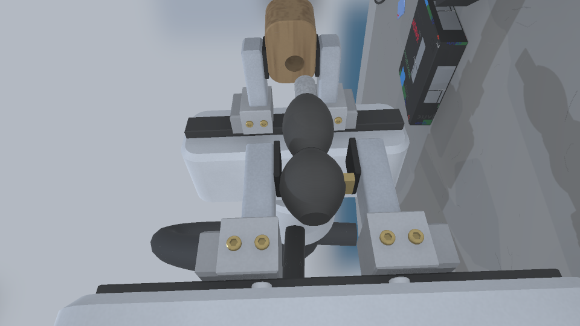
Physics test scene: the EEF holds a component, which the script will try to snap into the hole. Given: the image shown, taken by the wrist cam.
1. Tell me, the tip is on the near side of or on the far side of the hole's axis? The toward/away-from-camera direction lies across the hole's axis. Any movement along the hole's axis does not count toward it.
near side
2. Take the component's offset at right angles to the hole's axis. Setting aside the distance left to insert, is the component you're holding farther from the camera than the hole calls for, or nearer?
Nearer
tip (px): (304, 83)
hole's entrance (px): (294, 63)
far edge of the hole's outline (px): (295, 71)
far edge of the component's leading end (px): (305, 90)
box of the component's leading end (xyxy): [294, 75, 314, 90]
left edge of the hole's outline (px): (285, 64)
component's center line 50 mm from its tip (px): (311, 177)
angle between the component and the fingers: 0 deg
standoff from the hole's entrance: 1.74 cm
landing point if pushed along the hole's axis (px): (302, 58)
